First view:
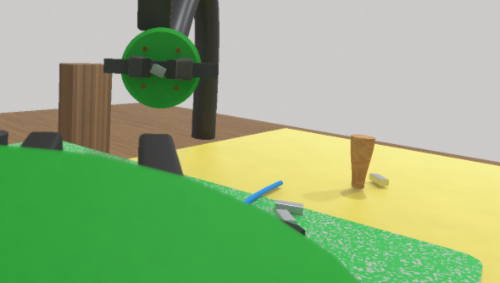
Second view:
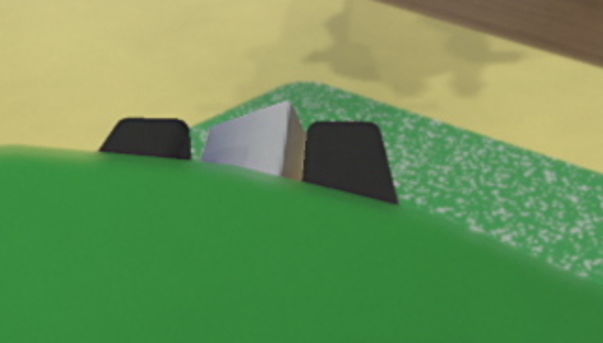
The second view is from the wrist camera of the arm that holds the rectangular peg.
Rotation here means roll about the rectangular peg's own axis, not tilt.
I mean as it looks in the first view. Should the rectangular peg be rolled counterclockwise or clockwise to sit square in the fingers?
Counterclockwise

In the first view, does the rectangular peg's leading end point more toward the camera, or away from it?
Toward

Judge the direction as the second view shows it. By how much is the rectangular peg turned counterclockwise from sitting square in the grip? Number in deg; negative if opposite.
+22

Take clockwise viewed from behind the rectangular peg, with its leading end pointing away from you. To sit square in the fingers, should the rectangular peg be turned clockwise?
Yes

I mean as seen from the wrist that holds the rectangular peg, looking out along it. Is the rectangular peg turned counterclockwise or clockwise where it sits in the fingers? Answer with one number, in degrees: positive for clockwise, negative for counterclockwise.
-22
